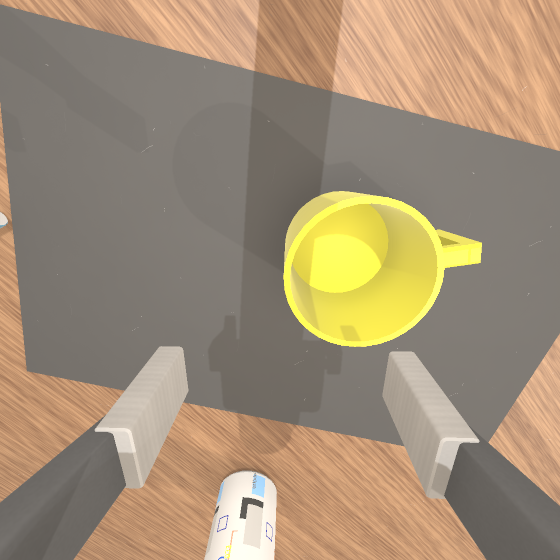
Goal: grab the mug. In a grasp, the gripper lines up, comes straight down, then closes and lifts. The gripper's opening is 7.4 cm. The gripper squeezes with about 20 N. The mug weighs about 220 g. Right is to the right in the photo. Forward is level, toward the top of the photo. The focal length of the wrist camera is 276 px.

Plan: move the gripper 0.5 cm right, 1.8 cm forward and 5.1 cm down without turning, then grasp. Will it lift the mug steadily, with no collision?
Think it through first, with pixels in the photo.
Open fingertips: [225, 280] and [366, 282]
Their height above the table: 8.7 cm
Way in: clear.
Between the pads: nothing. They close 0.6 cm short of it.
Answer: No.

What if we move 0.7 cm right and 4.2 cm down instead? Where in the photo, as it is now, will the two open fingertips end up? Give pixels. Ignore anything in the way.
[227, 318] and [371, 320]
